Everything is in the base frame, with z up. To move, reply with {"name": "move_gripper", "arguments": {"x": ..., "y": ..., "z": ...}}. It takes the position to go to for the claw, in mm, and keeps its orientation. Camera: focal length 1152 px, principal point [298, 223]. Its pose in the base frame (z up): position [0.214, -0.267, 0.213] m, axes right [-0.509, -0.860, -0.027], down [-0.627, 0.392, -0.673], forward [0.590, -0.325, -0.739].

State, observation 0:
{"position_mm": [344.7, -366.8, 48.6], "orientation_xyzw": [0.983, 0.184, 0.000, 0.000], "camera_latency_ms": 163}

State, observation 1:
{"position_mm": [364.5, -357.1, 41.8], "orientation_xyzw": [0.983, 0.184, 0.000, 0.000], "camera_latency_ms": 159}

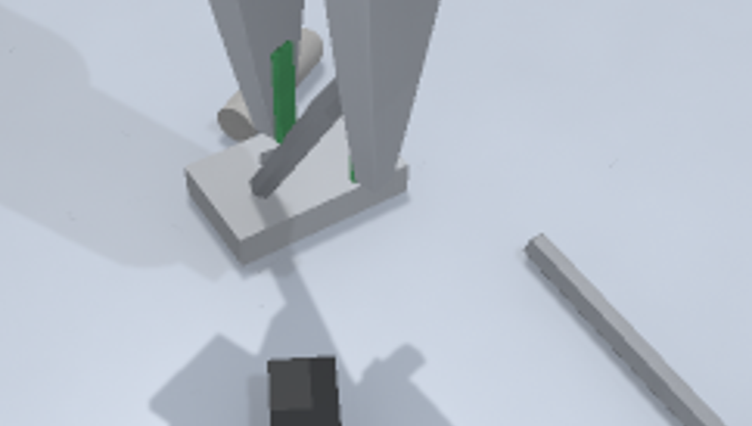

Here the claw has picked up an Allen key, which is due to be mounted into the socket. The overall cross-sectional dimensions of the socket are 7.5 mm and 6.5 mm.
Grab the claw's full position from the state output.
[364.5, -357.1, 41.8]

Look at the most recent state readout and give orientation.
[0.983, 0.184, 0.000, 0.000]

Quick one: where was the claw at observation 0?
[344.7, -366.8, 48.6]

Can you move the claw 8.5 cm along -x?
{"name": "move_gripper", "arguments": {"x": 279.5, "y": -357.1, "z": 41.8}}

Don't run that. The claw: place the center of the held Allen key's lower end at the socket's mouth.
{"name": "move_gripper", "arguments": {"x": 373.0, "y": -364.7, "z": 40.1}}
